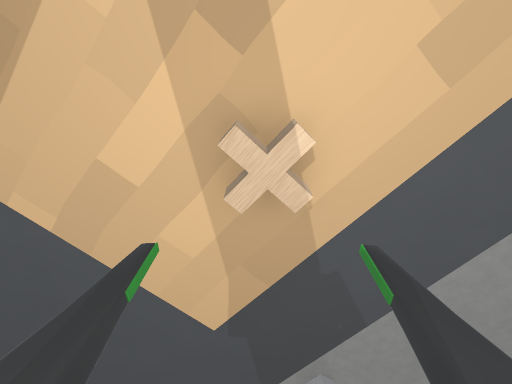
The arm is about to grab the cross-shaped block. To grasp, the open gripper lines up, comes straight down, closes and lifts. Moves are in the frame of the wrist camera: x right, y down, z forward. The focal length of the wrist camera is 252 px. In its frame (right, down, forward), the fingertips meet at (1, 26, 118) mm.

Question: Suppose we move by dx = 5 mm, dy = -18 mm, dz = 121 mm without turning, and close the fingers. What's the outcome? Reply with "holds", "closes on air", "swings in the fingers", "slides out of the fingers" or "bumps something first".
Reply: slides out of the fingers

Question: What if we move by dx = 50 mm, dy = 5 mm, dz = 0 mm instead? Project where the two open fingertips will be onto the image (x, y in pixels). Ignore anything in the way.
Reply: (264, 256) and (466, 258)

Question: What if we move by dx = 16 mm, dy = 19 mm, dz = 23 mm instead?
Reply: (203, 271) and (372, 273)

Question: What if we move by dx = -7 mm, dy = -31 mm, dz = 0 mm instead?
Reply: (143, 180) and (344, 181)

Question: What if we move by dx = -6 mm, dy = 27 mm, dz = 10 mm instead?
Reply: (154, 295) and (339, 297)
